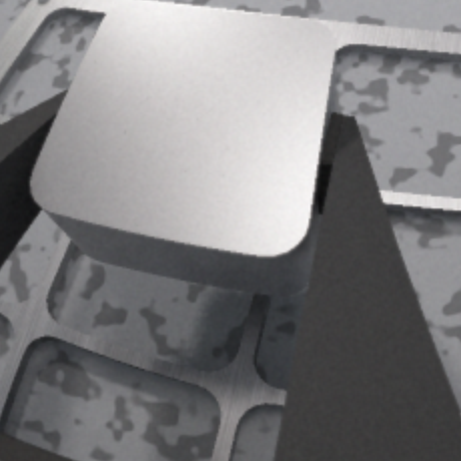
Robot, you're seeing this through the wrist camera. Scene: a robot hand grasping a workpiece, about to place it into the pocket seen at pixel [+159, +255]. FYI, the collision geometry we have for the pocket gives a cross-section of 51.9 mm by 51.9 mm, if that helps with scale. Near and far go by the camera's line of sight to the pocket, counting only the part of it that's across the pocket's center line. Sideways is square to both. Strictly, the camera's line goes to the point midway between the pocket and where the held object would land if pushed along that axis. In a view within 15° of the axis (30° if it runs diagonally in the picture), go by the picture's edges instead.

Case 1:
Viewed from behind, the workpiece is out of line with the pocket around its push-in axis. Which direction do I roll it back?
Clockwise

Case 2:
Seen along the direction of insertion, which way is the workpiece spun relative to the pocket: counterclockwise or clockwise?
It's spun counterclockwise.

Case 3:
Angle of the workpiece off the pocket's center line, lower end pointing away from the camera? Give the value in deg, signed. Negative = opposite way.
5

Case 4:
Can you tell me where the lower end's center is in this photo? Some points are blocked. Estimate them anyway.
(209, 170)

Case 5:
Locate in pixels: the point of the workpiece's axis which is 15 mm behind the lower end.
(195, 134)

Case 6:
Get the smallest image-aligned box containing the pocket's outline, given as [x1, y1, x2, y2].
[38, 153, 282, 378]

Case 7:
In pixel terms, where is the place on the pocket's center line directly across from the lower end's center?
(122, 203)

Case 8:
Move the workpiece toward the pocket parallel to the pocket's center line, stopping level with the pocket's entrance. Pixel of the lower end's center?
(234, 226)

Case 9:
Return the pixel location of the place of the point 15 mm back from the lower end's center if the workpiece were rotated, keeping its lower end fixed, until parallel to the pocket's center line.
(192, 129)
